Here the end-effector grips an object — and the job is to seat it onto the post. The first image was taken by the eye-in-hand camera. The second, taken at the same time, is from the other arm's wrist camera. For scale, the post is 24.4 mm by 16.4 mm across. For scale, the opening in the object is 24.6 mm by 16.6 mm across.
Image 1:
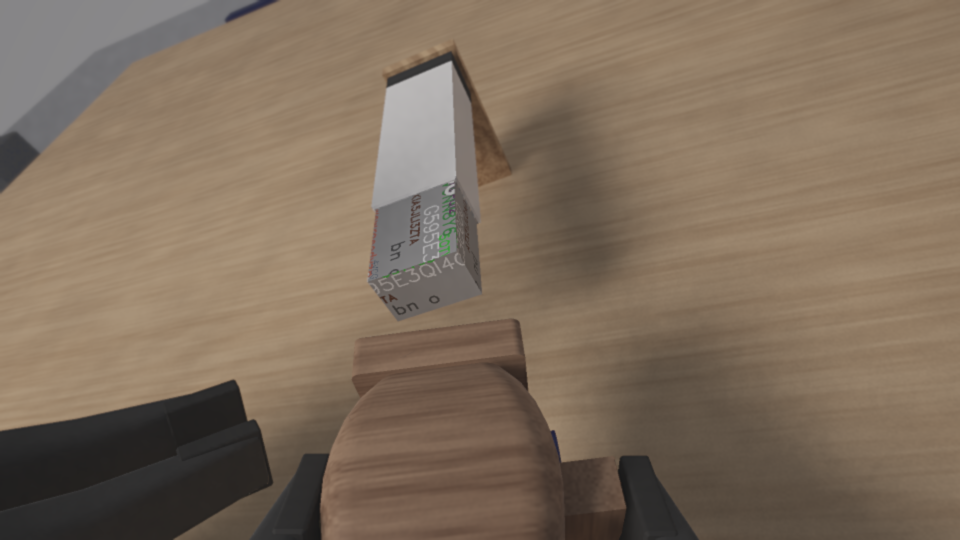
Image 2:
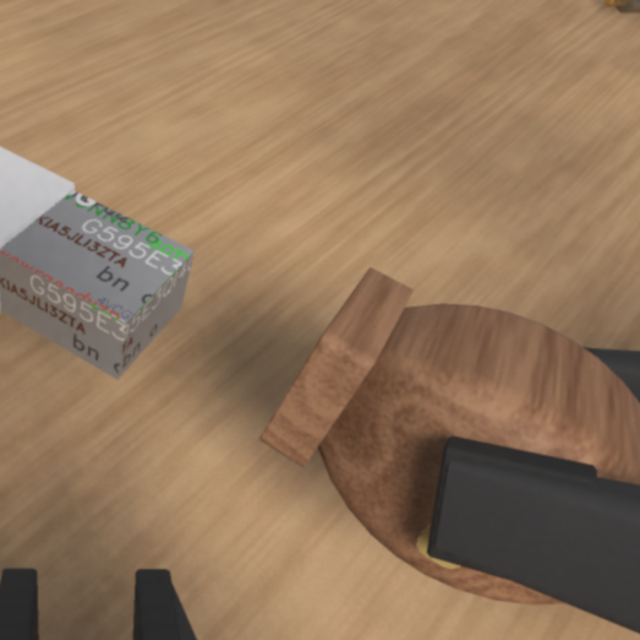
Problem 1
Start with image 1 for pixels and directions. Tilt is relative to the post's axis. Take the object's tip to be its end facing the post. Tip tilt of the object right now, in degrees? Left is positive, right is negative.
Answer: +2°

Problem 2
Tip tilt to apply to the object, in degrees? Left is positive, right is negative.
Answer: -2°

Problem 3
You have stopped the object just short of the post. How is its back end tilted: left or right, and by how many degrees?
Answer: Right, 2°

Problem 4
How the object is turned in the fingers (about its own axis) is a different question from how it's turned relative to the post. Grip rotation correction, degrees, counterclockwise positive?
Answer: -7°

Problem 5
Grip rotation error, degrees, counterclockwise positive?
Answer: +7°

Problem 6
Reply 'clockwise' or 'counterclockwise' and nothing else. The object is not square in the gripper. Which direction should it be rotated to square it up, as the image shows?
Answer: clockwise

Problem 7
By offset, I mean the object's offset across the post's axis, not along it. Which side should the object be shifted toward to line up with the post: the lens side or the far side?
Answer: the far side

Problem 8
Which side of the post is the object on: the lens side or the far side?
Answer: the lens side

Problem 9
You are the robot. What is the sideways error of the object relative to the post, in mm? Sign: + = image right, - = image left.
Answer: +4.6 mm

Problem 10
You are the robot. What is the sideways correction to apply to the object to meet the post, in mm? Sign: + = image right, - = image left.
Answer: -4.6 mm

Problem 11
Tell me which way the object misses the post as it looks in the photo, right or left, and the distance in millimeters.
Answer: Right, 4.6 millimeters

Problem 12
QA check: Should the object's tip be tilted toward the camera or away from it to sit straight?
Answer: The tip should be tilted 3° away from the camera.

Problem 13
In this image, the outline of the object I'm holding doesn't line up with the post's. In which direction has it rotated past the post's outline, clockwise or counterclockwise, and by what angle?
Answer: Clockwise, 16°.
